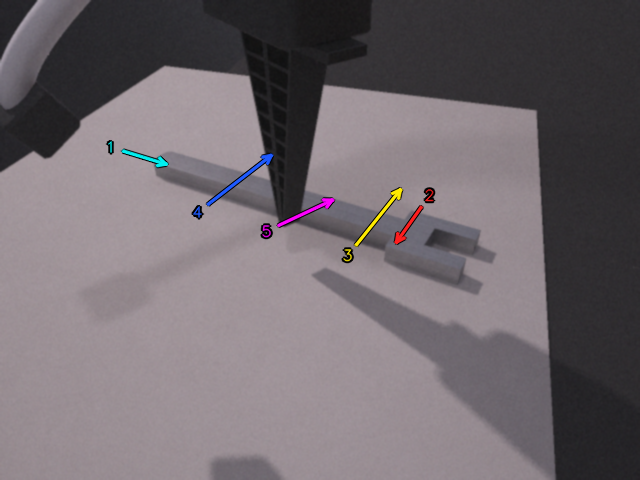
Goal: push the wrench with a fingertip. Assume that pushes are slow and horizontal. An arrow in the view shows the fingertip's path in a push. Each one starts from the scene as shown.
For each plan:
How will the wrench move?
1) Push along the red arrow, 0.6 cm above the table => It slides, and turns clockwise by about 15° (seen from above).
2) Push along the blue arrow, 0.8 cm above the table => It slides, and turns clockwise by about 25° (seen from above).
